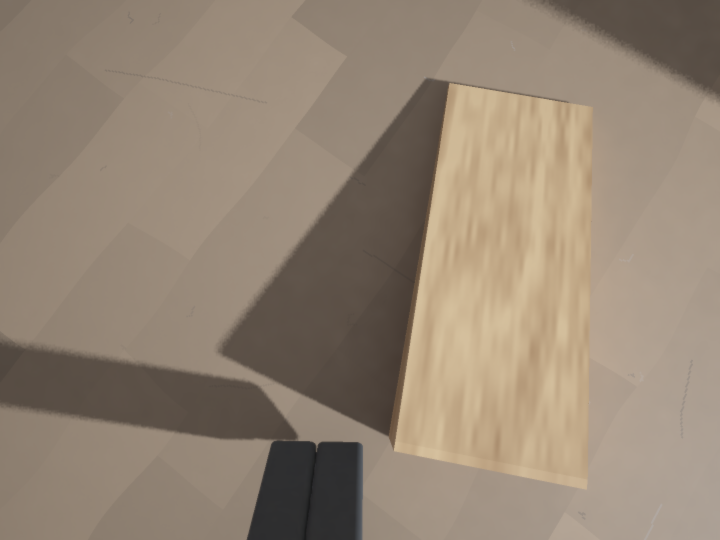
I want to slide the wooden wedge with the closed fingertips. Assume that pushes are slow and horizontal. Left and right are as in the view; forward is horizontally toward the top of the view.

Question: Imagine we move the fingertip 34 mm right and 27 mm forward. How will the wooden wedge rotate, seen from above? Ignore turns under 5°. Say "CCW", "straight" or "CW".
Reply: CCW

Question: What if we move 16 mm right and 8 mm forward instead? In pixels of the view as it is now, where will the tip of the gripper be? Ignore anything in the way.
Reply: (387, 423)
